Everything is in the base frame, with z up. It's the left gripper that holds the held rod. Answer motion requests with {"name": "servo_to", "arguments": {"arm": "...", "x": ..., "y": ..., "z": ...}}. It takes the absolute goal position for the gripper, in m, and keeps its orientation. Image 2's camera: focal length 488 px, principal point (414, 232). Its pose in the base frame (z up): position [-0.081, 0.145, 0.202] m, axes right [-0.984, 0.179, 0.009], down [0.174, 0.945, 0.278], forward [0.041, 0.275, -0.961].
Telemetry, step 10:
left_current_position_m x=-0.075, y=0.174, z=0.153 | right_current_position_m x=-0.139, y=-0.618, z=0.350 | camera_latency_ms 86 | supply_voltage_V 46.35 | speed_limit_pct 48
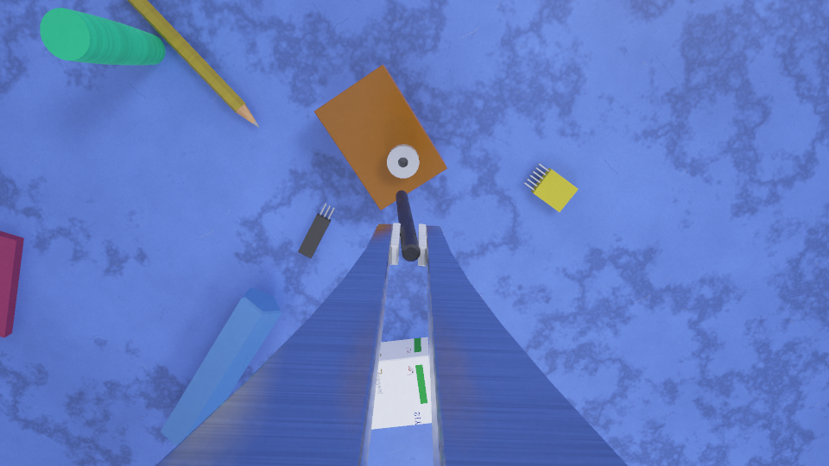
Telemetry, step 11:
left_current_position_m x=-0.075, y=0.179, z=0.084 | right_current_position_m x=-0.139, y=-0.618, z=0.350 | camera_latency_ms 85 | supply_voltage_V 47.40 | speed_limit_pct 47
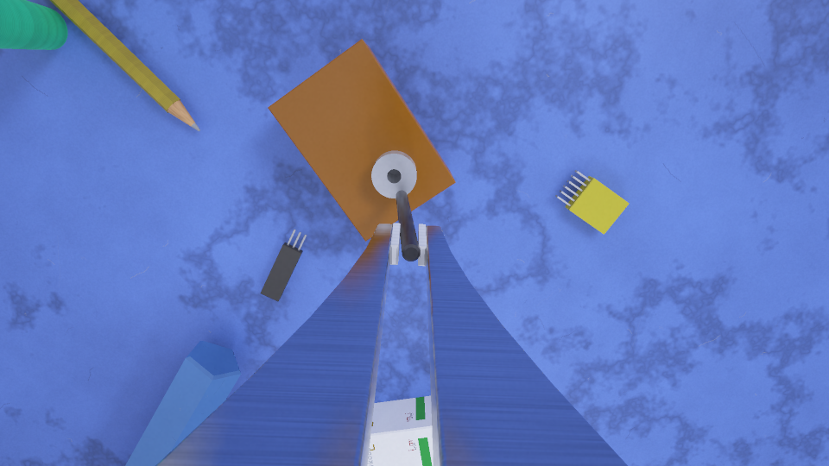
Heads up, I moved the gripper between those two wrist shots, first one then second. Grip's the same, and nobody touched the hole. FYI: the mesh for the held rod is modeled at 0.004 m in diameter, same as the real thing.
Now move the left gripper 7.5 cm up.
{"name": "servo_to", "arguments": {"arm": "left", "x": -0.075, "y": 0.179, "z": 0.159}}
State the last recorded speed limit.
47%
